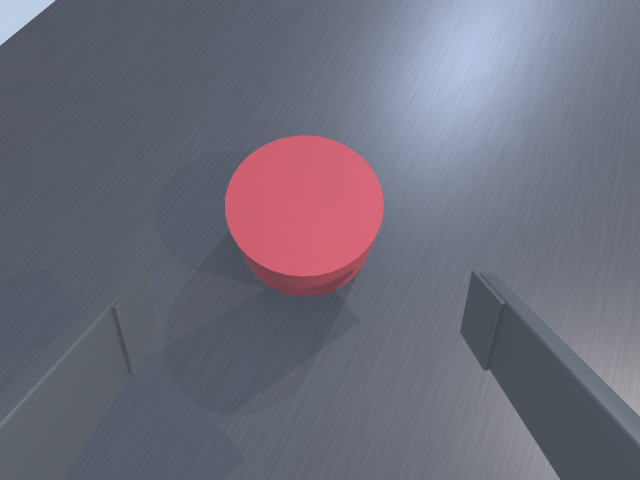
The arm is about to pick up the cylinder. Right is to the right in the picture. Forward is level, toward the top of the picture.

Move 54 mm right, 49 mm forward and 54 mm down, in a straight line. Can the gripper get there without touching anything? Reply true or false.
false

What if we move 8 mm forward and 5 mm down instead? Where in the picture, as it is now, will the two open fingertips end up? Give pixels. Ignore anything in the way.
(164, 285) and (455, 283)

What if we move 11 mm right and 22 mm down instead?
(210, 318) and (471, 315)

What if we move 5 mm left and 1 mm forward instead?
(137, 302) and (449, 300)

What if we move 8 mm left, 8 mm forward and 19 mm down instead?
(158, 295) and (421, 292)
